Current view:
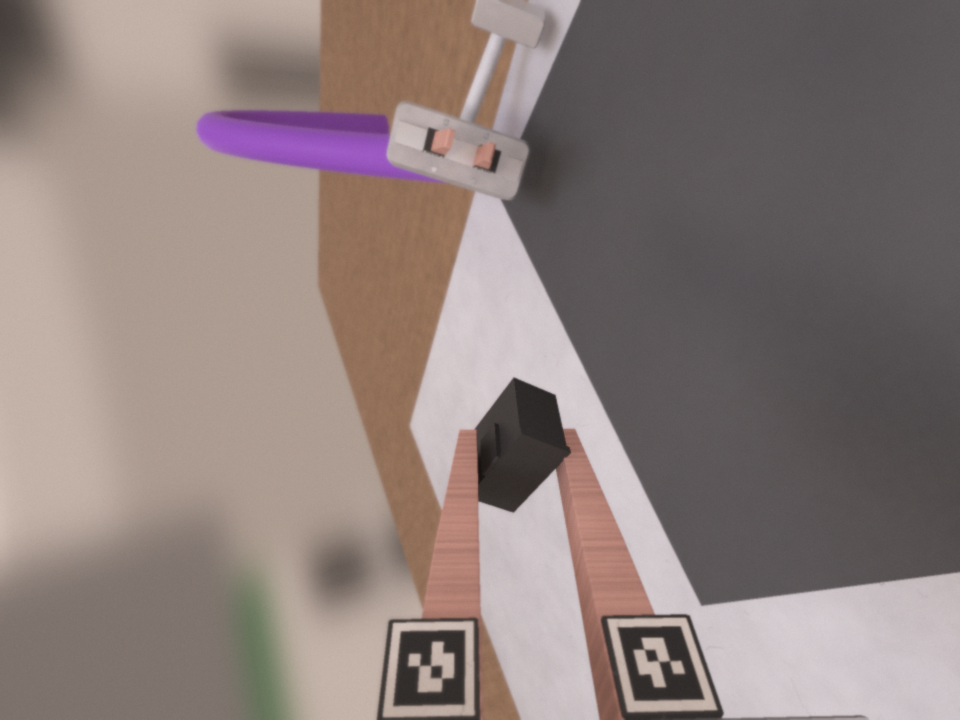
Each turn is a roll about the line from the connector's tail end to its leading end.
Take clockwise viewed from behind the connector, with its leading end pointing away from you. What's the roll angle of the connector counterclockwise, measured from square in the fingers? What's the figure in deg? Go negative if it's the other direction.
-28
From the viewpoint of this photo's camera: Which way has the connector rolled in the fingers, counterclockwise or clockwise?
clockwise
